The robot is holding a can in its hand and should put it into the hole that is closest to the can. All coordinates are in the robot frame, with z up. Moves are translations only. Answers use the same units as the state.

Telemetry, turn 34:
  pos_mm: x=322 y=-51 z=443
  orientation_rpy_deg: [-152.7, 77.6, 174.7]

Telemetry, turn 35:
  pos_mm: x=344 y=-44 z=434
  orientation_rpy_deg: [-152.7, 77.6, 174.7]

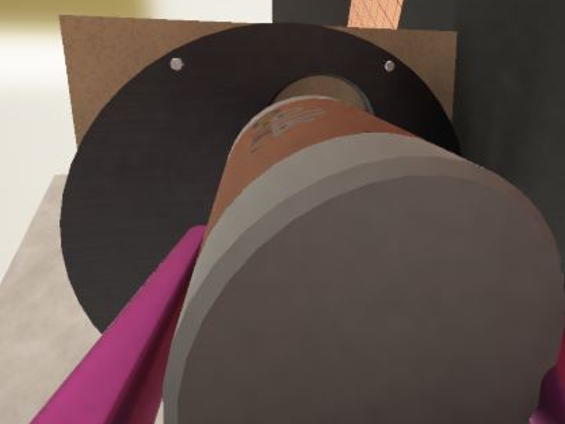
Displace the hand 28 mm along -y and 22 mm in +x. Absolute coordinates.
x=366 y=-72 z=434
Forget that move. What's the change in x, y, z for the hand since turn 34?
x=22 y=7 z=-9
